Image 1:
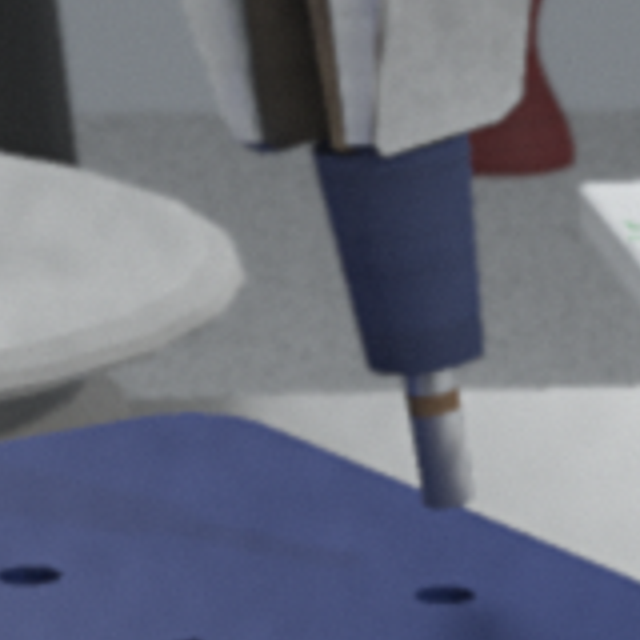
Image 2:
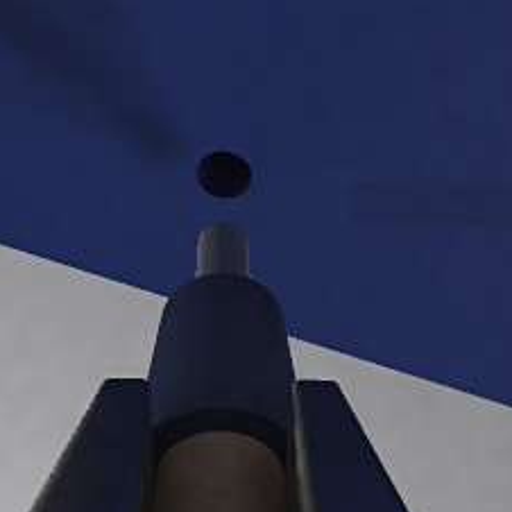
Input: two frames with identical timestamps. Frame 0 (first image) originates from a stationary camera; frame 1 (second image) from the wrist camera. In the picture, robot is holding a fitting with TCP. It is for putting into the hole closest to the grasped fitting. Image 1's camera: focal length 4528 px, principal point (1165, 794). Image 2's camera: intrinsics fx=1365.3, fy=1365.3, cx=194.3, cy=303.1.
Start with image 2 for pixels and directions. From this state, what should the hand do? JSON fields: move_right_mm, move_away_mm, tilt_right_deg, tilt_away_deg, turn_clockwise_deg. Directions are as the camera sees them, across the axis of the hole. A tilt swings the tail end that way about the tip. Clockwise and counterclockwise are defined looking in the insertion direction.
{"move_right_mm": -1.1, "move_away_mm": -1.5, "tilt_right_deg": -7, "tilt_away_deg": 6, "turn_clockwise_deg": 0}
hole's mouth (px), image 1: (444, 595)
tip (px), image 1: (450, 501)
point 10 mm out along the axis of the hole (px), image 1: (443, 455)
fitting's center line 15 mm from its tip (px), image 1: (414, 290)
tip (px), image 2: (223, 242)
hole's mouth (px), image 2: (224, 175)
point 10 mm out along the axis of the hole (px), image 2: (203, 254)
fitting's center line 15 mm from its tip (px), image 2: (221, 369)
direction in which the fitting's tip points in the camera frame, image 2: [0.02, -0.56, 0.83]
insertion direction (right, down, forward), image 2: [0.15, -0.62, 0.77]
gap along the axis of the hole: 6.1 mm
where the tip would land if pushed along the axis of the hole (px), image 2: (234, 194)
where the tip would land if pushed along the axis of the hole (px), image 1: (450, 586)
